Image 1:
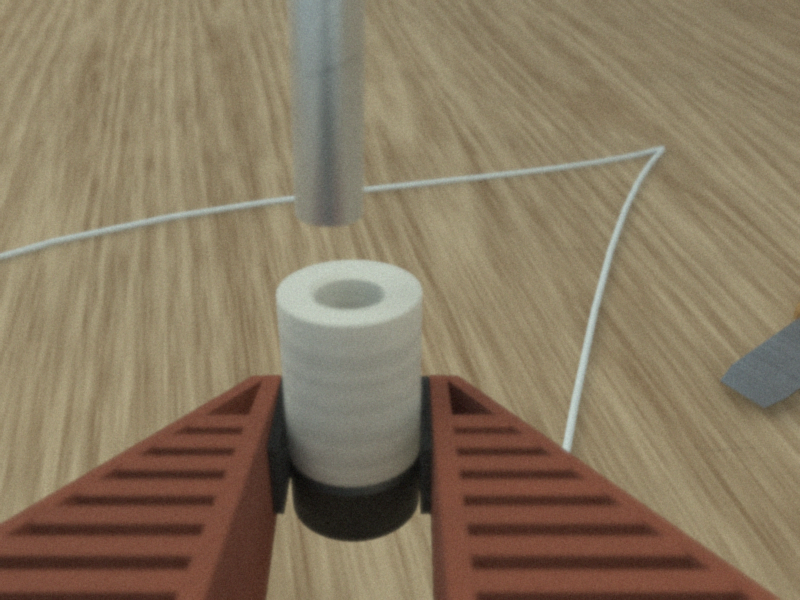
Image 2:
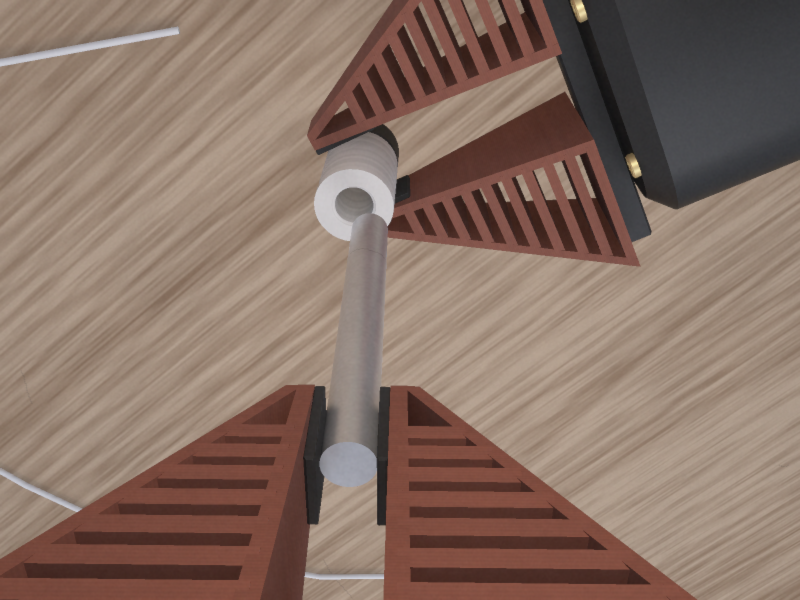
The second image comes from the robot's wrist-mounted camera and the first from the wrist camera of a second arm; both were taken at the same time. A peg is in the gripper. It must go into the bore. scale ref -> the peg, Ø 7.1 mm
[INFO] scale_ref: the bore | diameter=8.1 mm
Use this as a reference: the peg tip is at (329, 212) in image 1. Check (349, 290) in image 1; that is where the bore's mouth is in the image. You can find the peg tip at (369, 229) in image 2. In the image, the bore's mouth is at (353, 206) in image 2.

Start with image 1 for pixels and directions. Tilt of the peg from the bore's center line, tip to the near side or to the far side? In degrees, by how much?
Far side, 3 degrees
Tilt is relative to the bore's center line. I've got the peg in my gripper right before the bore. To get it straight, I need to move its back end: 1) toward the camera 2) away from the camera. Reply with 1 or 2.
2
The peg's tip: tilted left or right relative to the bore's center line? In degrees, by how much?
Left, 2 degrees
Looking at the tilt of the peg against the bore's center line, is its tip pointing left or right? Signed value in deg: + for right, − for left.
-2
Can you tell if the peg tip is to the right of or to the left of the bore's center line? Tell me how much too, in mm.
Left, 1.8 mm
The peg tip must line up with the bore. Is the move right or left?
Right
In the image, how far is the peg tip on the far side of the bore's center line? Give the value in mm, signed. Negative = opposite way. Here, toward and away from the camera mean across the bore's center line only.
-3.6
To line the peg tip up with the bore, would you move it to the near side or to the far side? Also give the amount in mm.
Far side, 3.6 mm
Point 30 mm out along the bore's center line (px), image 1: (340, 14)
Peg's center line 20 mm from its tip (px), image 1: (326, 11)
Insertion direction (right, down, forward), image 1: [0.00, 0.89, 0.46]
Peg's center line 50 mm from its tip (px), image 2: (356, 375)
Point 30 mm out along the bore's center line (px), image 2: (339, 280)
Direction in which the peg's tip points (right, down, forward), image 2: [0.00, -0.49, 0.87]
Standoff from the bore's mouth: 11.0 mm
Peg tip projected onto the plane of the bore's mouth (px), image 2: (373, 205)
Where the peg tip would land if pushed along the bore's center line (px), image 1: (333, 305)
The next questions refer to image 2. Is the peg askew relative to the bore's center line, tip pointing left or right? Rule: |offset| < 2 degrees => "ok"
ok
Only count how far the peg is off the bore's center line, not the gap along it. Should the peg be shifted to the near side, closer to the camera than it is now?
No
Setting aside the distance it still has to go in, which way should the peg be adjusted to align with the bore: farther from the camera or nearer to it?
Farther
